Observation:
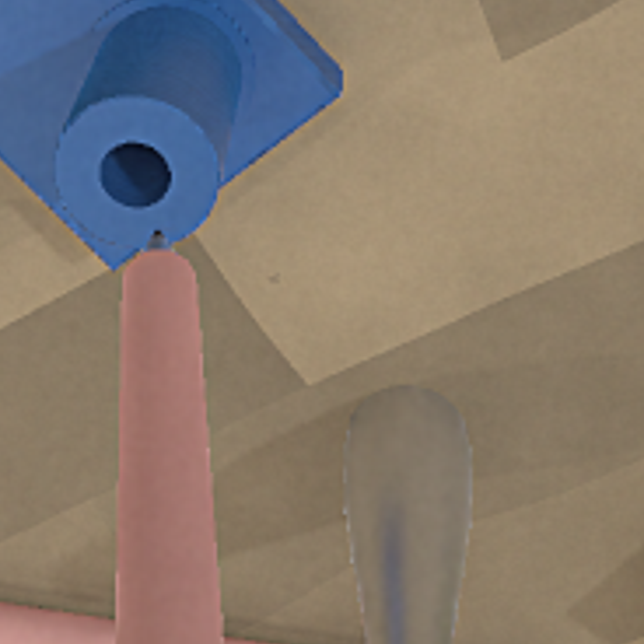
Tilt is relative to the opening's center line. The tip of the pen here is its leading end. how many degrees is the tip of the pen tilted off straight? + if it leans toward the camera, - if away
-5°
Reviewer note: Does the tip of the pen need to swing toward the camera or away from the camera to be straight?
The tip needs to swing 5° toward the camera.
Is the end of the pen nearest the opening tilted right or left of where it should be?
left
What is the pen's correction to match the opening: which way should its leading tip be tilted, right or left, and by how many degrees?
Right, 7 degrees
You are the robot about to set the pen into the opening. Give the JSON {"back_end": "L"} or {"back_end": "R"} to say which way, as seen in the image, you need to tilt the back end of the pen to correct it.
{"back_end": "L"}
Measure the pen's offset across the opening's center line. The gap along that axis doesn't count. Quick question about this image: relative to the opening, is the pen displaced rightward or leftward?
It's displaced rightward.
